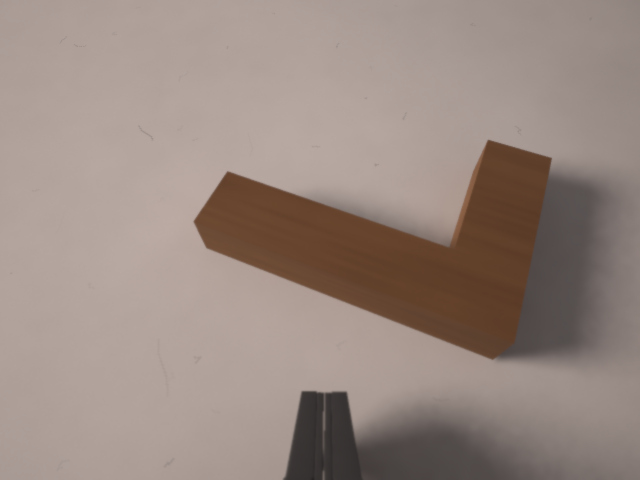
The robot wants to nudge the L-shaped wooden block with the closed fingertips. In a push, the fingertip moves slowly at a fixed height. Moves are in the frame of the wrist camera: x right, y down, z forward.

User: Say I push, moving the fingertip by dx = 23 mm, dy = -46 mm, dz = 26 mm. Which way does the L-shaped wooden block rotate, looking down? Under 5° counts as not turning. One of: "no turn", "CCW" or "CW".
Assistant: no turn
